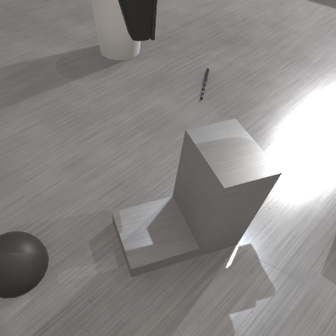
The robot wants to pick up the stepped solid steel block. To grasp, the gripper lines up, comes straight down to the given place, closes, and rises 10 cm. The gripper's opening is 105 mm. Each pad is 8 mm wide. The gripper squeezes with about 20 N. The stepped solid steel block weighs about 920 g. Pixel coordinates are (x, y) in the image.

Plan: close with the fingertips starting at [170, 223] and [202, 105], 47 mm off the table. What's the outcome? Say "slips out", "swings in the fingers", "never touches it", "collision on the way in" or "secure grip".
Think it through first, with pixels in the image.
Way in: clear.
The fingers overlap it by 25 mm from their tips.
They meet a corner or a slope.
That's too steep for friction to hold.
Answer: slips out
